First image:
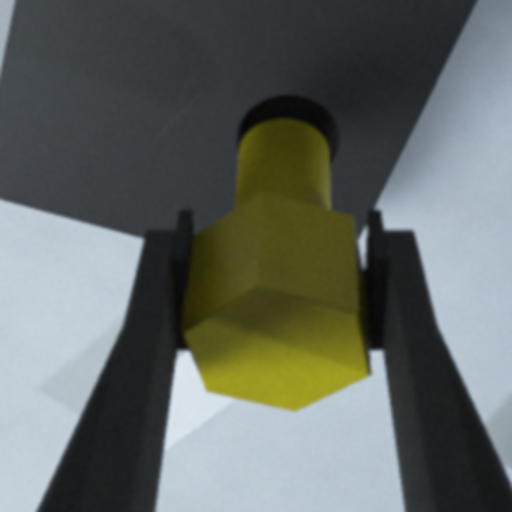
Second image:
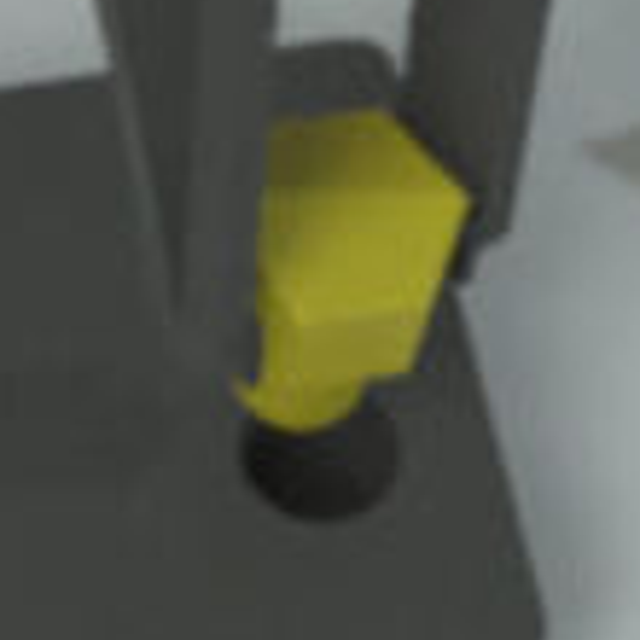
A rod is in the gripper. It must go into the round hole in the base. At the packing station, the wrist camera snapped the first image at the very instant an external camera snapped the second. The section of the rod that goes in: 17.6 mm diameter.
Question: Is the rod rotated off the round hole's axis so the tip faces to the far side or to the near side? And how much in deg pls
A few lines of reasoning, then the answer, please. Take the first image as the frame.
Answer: Tip at [284, 148]
50 mm back along its center line: [278, 350]
If it were straight, that would be at [285, 319]
The difference has a component of 33.6 px to the far side
At about 4.85 px/mm, that's 33.6 / 4.85 = 6.9 mm
Its rear end leans asin(6.9 / 50) = 8° that way, so its tip points to the near side
So: 8° to the near side

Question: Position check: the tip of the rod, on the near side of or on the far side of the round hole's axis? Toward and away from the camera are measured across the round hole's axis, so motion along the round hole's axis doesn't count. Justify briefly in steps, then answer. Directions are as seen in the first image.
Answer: The first image: tip at [284, 148], round hole at [288, 140]
The second image: tip at [296, 372], round hole at [319, 450]
Let g be the gap along the axis, d the offset away from the first image's camera, and s the offset to the right in the first image
s ≈ -0.8 mm
In the first image it looks 1.6 mm out along the axis: 0.51 g + 0.86 d = 1.6
In the second image it looks 9.9 mm out along the axis: 0.49 g - 0.68 d + 0.55 s = 9.9
Solving: g = 13.0 mm, d = -5.8 mm
So: near side

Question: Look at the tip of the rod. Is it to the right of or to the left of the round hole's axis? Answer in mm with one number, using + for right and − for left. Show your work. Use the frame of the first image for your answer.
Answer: Tip at [284, 148], round hole at [288, 140]
Gap along the axis ≈ 12.9 mm
Pushed straight in, it lands at [284, 116]
Its miss has a component of 3.8 px left
Scale that way ≈ 4.74 px/mm
Offset = 3.8 / 4.74 = 0.8 mm
So: -0.8
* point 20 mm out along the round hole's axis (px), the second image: [329, 375]
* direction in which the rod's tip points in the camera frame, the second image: [-0.04, 0.45, 0.89]
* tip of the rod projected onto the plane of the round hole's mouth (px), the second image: [290, 420]

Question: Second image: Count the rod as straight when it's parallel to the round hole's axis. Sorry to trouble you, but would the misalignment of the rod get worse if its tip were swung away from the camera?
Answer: Yes

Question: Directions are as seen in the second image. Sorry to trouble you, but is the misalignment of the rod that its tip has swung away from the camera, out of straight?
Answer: Yes

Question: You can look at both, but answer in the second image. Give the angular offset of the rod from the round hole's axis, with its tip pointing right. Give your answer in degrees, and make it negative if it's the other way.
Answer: -4

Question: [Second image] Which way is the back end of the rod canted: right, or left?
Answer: It's canted right.
